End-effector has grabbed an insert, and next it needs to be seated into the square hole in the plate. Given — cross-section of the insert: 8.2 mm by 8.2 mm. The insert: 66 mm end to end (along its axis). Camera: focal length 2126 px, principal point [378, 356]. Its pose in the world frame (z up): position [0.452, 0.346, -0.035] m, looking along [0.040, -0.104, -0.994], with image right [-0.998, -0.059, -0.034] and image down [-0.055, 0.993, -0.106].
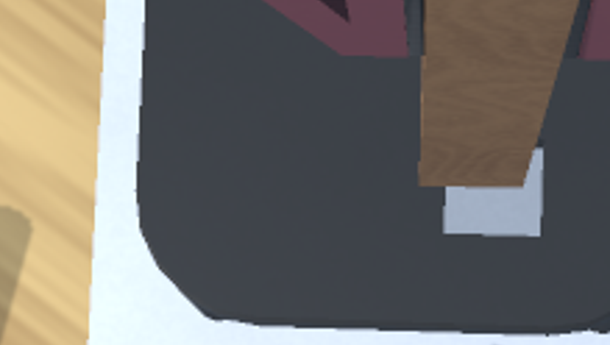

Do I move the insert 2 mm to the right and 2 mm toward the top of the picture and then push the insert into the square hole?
Yes. It's already straight, so go ahead.
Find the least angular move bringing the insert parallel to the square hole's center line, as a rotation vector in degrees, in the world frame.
[0, 1, 0]
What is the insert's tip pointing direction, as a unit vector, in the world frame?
[0.02, 0.00, -1.00]
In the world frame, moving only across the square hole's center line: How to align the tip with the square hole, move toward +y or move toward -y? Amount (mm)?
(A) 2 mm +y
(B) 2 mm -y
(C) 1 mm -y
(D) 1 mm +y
B
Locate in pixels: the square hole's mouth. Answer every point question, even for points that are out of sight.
[494, 186]
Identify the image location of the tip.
[471, 136]
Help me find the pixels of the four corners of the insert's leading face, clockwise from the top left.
[421, 85], [524, 86], [522, 188], [419, 186]
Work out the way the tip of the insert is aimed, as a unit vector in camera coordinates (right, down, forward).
[0.01, 0.11, 0.99]
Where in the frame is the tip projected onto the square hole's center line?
[502, 108]
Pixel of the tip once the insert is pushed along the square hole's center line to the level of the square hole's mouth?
[468, 209]
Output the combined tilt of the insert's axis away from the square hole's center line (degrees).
1°
